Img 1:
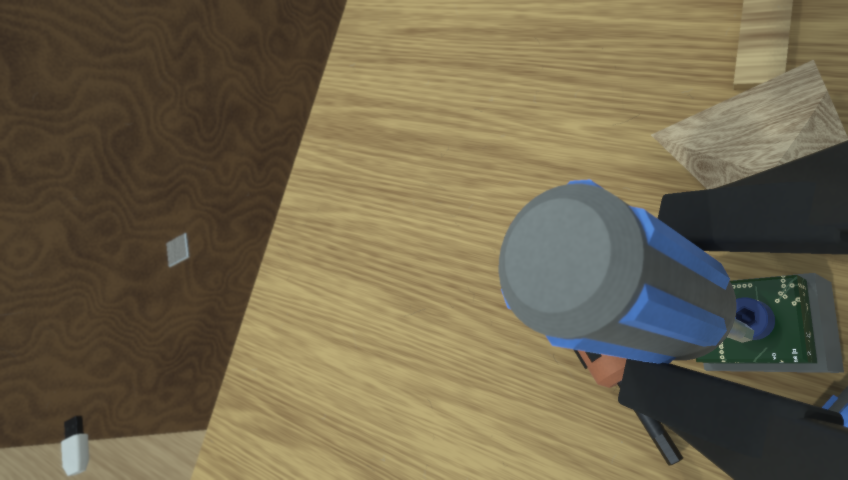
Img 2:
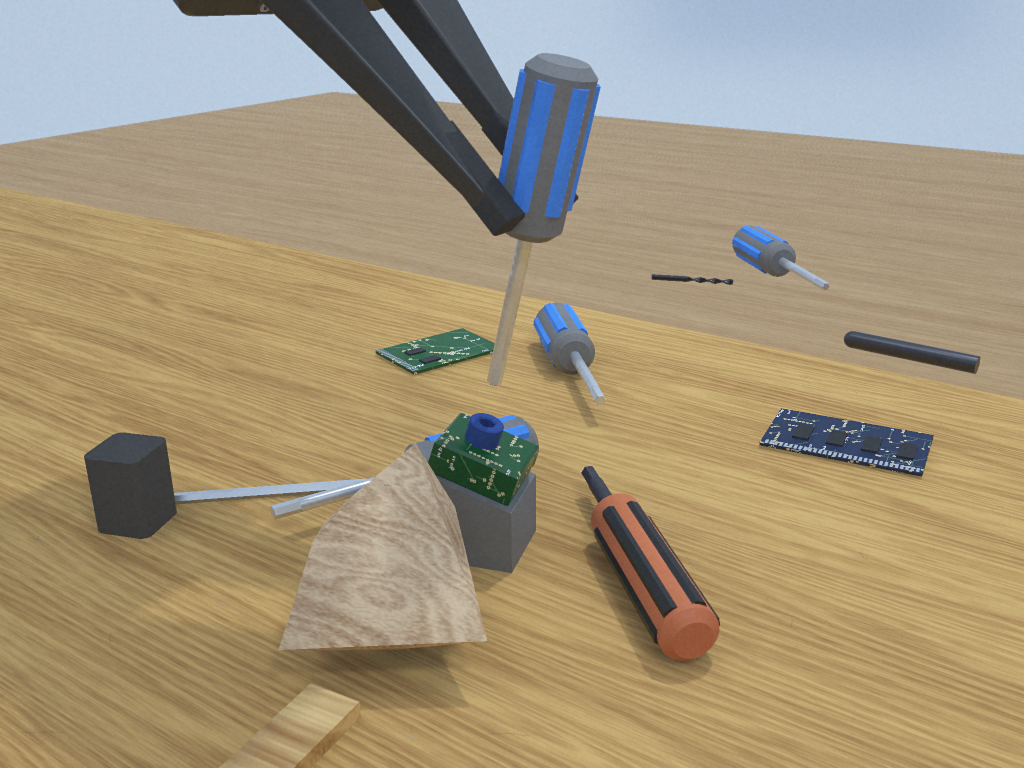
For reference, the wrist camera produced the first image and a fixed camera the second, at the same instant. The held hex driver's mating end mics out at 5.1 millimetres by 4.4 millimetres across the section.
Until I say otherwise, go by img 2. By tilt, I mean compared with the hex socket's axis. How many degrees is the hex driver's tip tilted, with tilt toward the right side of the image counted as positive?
5°

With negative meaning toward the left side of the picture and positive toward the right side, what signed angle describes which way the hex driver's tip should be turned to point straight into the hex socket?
-5°

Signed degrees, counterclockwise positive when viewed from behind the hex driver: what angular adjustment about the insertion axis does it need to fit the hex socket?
+15

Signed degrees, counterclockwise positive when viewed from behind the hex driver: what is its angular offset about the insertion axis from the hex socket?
-15

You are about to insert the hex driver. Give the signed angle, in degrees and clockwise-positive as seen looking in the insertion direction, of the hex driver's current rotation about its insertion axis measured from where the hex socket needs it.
+15°

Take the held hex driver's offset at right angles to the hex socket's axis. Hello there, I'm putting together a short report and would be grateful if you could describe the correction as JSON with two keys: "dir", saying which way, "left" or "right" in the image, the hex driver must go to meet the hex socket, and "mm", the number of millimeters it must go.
{"dir": "right", "mm": 2.0}

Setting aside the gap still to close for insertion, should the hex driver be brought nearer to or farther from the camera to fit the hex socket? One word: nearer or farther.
nearer

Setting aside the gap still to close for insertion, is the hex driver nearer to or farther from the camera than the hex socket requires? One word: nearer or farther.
farther

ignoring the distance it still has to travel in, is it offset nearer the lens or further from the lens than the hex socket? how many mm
further from the lens, 5.8 mm
